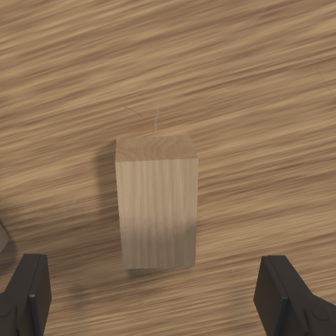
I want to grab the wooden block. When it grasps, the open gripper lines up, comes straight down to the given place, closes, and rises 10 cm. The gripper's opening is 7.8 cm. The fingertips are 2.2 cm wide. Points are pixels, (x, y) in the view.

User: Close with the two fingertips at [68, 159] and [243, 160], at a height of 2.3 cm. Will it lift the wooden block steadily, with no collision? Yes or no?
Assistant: Yes
